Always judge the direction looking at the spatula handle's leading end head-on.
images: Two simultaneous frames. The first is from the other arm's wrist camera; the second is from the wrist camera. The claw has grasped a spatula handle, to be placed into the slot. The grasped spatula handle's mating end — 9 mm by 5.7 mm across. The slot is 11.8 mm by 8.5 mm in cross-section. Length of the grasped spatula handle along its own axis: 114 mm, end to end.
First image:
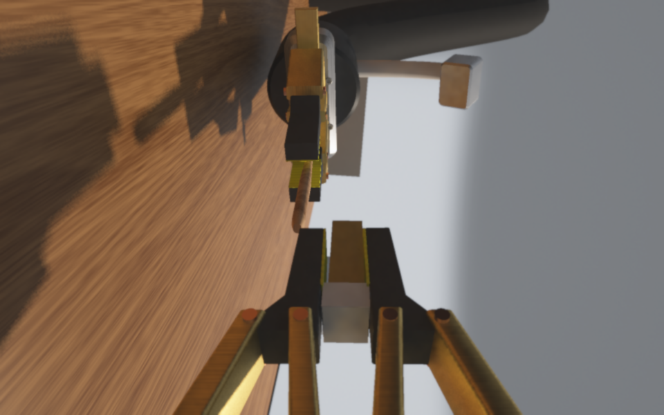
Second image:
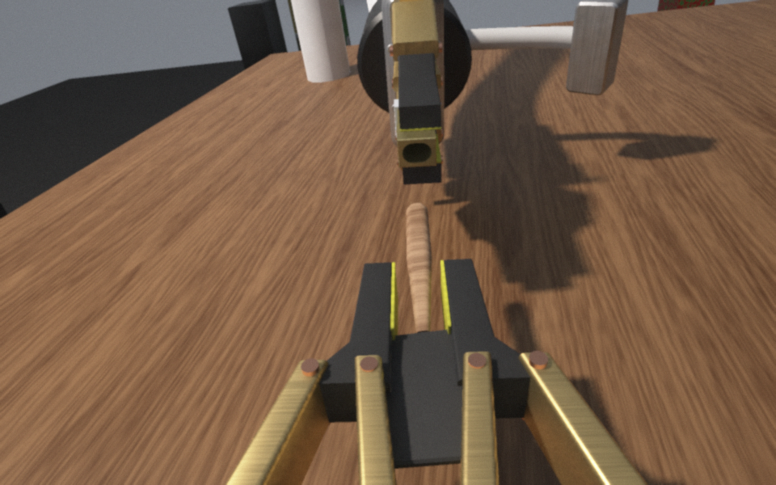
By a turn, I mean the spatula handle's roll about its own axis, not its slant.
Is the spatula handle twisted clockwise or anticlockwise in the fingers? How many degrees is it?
Clockwise, 6°
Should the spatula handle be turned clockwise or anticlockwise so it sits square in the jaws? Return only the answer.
Anticlockwise
